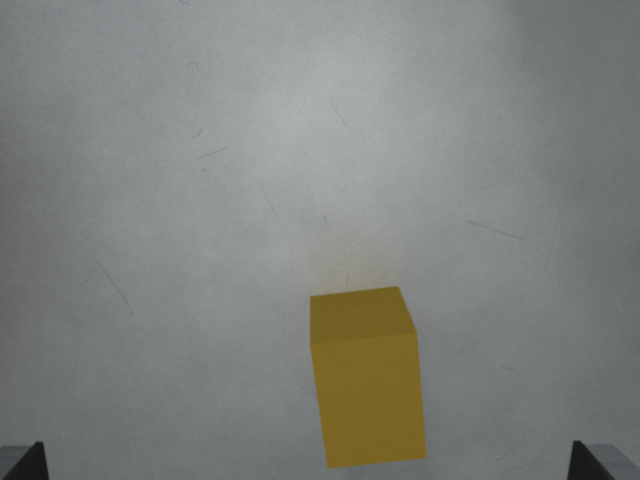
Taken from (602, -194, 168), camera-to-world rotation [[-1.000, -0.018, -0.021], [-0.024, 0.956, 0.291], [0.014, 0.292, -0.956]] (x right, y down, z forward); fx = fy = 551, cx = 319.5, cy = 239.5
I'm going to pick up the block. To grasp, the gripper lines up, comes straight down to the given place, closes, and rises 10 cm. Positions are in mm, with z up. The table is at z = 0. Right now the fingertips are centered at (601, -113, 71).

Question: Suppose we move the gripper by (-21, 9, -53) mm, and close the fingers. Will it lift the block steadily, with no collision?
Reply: Yes

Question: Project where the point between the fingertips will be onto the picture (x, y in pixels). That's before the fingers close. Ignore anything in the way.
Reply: (377, 377)

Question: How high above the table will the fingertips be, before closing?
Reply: 18 mm
